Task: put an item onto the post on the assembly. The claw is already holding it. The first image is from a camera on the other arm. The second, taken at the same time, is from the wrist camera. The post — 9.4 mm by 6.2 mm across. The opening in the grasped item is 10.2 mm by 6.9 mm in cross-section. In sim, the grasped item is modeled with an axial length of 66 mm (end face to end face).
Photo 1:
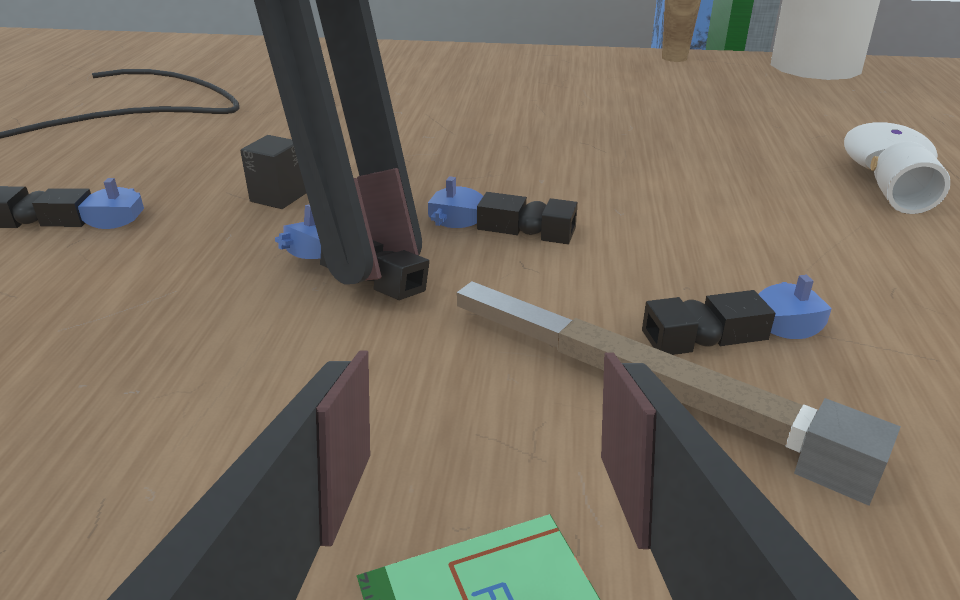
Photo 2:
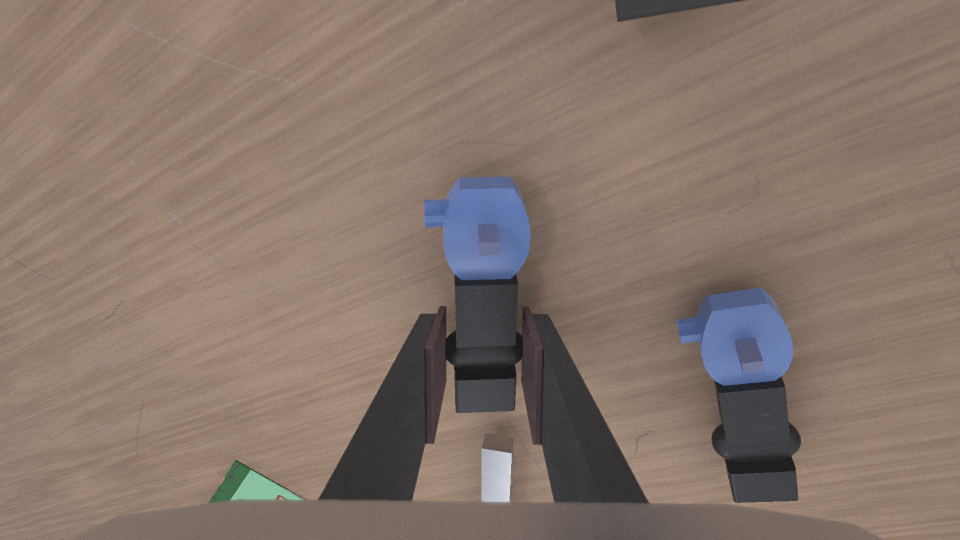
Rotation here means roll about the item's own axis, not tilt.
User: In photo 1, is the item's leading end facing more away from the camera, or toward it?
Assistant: Toward
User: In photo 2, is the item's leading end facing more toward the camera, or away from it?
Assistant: Away
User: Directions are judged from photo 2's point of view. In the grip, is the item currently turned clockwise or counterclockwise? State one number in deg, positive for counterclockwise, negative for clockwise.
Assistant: 4
